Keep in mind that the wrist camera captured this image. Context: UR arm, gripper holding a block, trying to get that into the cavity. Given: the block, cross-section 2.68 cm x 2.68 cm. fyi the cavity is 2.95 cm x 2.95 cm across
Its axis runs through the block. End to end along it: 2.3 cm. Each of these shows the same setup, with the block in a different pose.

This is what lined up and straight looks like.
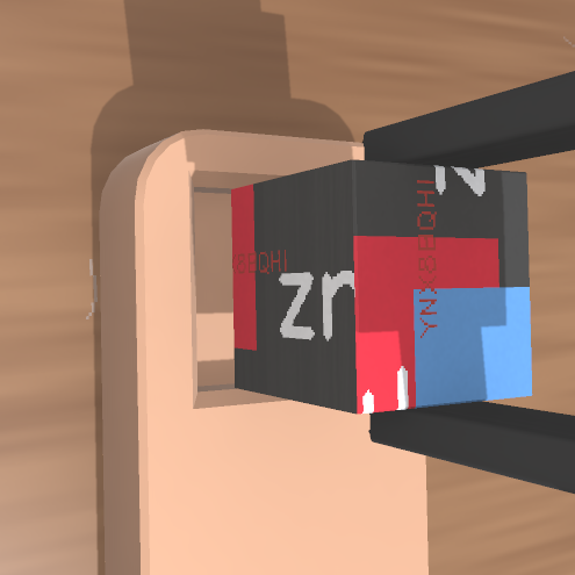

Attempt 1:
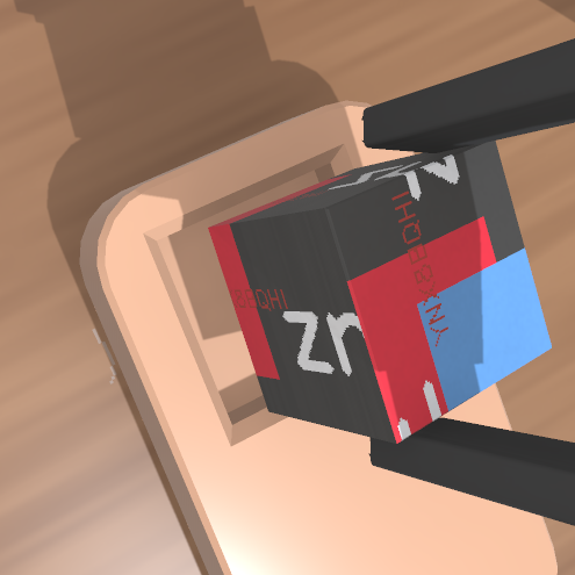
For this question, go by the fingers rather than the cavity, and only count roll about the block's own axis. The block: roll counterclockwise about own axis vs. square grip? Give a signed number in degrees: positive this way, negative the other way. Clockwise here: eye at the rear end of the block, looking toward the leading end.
20
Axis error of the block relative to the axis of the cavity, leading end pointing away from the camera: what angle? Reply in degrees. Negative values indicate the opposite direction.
-10
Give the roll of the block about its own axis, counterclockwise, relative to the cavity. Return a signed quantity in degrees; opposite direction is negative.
-4

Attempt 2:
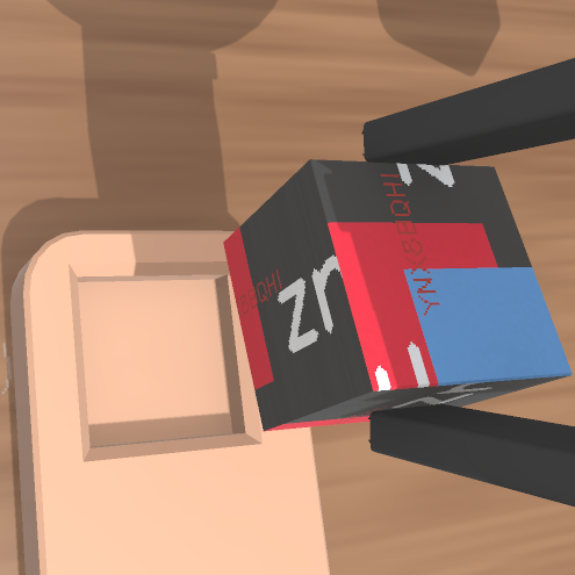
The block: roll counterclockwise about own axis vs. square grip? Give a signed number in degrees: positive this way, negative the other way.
0
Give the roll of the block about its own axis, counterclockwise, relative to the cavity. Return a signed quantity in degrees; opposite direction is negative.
0
